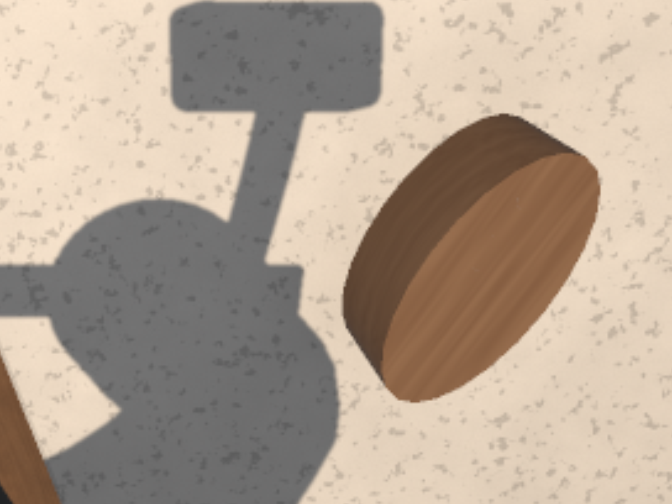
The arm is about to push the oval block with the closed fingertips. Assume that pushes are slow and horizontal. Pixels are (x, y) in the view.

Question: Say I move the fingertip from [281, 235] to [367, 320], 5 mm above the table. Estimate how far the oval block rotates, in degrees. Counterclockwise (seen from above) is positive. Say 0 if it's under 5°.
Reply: 28
